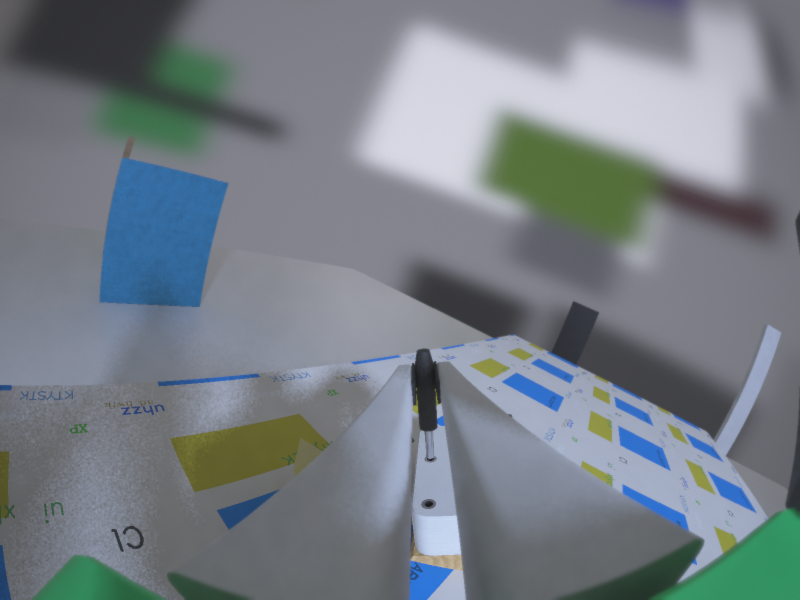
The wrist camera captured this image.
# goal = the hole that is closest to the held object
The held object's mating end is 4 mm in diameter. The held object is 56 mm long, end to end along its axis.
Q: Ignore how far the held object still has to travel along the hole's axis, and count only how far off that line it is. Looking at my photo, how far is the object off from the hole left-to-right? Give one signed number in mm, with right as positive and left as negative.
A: +2.4 mm
